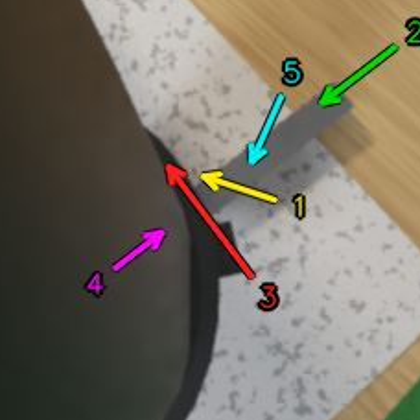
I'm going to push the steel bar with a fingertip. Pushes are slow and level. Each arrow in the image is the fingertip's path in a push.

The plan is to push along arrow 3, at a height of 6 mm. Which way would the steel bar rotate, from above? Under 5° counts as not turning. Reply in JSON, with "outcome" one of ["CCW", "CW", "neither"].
{"outcome": "CW"}
